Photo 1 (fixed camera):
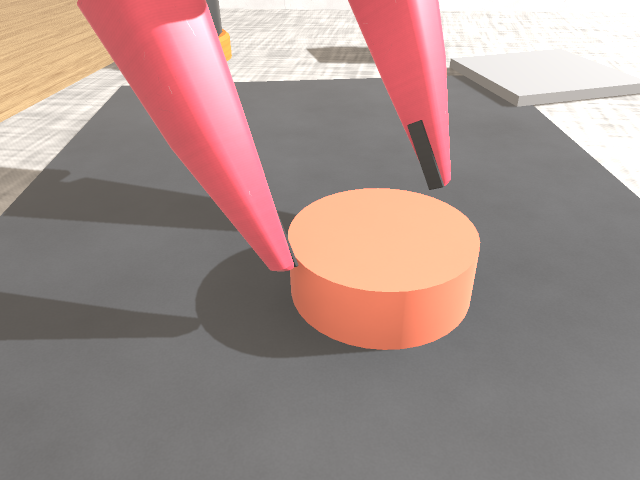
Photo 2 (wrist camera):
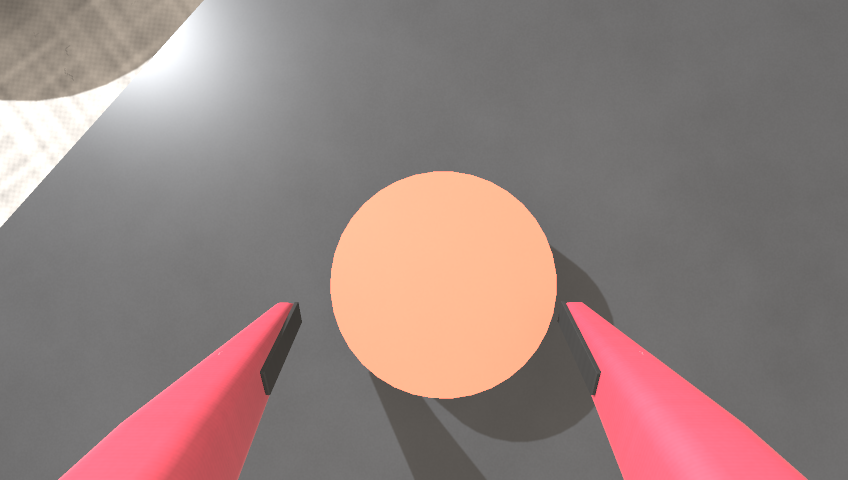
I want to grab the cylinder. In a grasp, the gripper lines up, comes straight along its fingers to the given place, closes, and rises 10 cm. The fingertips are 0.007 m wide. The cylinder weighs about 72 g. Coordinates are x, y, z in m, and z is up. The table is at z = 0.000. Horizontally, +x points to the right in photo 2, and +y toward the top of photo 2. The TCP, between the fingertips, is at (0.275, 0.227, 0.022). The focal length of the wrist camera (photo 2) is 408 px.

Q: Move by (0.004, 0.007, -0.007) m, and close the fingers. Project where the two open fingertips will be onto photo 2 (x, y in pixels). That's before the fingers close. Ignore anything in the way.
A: (320, 286) and (563, 285)

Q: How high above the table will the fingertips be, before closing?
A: 0.015 m

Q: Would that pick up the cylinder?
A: Yes
